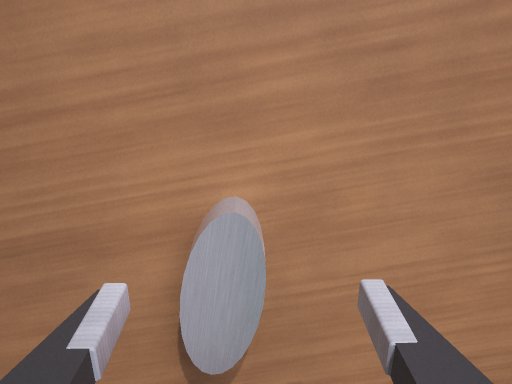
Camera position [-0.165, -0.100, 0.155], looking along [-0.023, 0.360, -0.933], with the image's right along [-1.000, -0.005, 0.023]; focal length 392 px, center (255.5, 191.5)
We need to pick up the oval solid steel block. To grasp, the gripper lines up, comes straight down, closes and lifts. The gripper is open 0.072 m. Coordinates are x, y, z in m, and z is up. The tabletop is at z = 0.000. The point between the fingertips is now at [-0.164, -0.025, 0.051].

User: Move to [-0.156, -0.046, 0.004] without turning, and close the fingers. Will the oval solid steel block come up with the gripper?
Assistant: No

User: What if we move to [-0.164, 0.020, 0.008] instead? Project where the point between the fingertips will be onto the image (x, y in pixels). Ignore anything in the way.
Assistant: [245, 319]

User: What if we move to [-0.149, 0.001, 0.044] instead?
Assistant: [203, 346]
